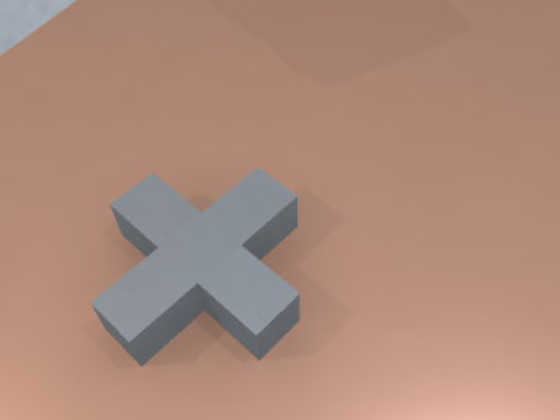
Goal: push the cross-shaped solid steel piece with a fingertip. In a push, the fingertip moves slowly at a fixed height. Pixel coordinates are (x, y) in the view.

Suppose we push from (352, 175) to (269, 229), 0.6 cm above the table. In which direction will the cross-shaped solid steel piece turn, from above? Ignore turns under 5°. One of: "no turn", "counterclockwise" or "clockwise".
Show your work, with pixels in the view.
In the view, it goes mostly left.
The center of mass is at (203, 261). Projected to the push's height, it's at (204, 268).
The push's line passes through the center of mass.
Pushing left, through the center of mass, slides it with almost no turn.
Answer: no turn
